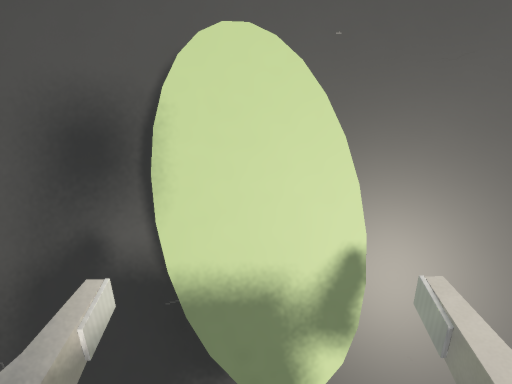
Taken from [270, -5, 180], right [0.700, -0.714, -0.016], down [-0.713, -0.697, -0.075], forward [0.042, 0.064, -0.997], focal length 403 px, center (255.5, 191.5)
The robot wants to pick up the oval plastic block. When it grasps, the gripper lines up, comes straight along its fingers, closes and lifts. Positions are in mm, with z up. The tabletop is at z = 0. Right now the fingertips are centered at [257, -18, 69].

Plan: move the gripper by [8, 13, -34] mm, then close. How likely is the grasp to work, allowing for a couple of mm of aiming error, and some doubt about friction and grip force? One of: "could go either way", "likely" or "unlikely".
could go either way
